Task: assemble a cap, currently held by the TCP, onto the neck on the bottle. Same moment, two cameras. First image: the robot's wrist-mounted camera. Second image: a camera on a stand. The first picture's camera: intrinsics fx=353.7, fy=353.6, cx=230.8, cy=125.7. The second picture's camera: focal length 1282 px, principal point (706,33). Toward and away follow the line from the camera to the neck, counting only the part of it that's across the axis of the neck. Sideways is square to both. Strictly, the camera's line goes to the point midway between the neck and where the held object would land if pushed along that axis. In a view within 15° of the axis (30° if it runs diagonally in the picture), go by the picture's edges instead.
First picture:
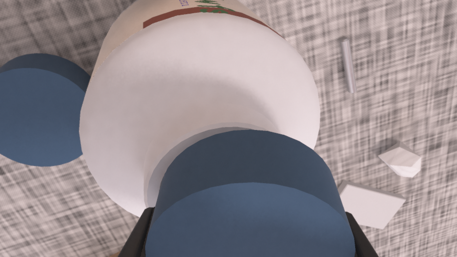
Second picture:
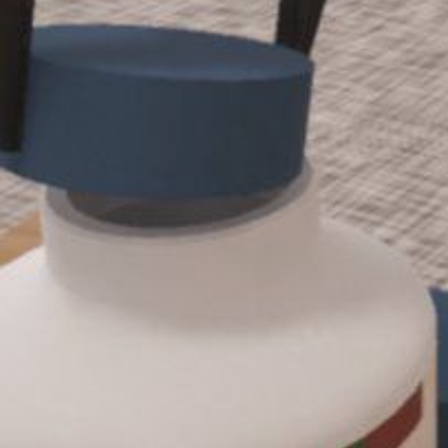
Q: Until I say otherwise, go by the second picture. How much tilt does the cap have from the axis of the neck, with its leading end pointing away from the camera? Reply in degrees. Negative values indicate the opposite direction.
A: -10
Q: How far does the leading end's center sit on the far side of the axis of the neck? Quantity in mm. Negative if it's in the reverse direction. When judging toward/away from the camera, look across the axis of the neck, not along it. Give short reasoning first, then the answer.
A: The second picture: leading end at (153,159), neck at (183,178)
The first picture: leading end at (247,201), neck at (223,191)
Let g be the gap along the axis, d the offset away from the second picture's camera, and s the offset to the right in the second picture
s ≈ -5.2 mm
In the second picture it looks 4.2 mm out along the axis: 0.9 g + 0.43 d = 4.2
In the first picture it looks 6.5 mm across the axis (right is positive): -0.72 d - 0.69 s = 6.5
Solving: g = 6.6 mm, d = -4.0 mm
Answer: -4.0
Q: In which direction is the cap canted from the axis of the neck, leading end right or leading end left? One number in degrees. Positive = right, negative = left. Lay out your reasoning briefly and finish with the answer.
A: Leading end at (153,159)
20 mm back along its center line: (164,60)
If it were straight, that would be at (147,64)
The difference has a component of 17.2 px right
At about 5.62 px/mm, that's 17.2 / 5.62 = 3.1 mm
Its back end leans asin(3.1 / 20) = 9° that way, so its leading end points left
Answer: -9
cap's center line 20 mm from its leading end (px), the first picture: (249,253)
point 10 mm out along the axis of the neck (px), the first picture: (229,212)
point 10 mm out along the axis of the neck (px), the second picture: (180,133)
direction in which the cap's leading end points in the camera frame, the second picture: [-0.15, 0.98, 0.11]
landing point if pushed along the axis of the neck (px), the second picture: (156,189)
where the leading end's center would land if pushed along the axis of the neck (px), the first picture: (242,188)
